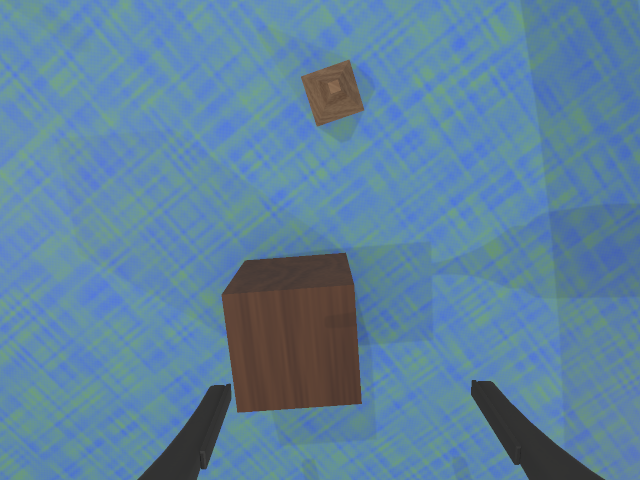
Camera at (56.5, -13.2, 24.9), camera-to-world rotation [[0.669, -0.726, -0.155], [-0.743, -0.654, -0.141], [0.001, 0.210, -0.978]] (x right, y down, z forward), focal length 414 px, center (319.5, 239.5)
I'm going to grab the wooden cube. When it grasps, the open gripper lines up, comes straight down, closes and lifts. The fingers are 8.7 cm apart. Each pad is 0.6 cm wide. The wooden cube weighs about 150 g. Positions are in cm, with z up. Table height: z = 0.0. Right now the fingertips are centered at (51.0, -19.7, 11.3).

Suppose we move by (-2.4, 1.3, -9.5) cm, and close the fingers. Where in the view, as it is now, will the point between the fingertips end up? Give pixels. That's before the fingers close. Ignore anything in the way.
(295, 312)

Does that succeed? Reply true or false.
true

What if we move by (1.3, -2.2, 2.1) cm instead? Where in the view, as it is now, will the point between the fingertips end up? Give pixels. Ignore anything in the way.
(435, 441)

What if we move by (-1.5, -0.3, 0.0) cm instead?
(329, 419)

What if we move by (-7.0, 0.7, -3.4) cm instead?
(232, 440)

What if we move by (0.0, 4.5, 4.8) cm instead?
(226, 389)
